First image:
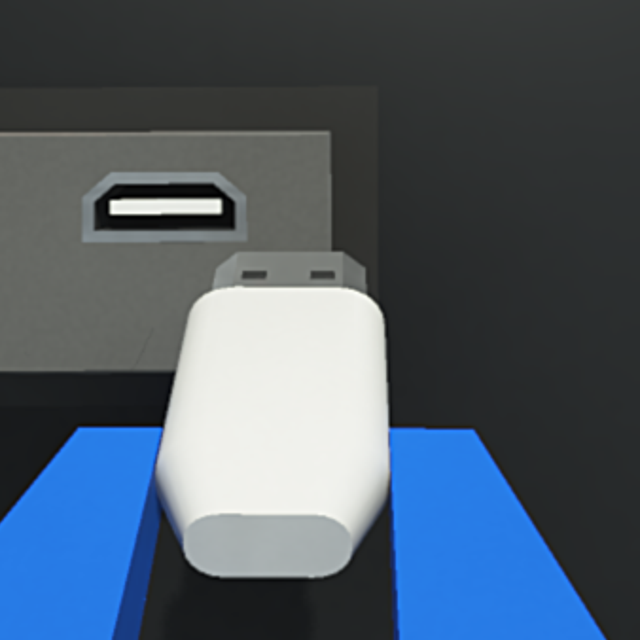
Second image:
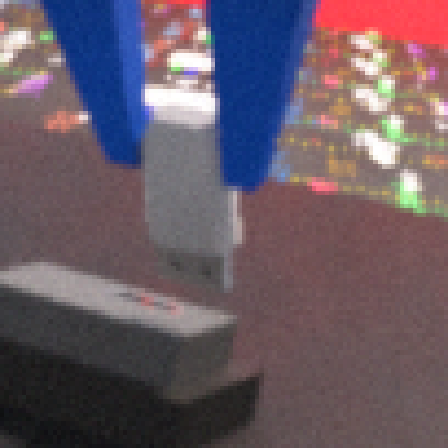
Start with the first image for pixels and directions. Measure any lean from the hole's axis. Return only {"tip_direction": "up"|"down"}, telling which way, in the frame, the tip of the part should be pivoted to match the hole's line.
{"tip_direction": "down"}
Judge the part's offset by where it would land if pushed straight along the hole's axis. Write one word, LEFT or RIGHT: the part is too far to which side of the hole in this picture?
RIGHT
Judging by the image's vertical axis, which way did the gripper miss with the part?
Down
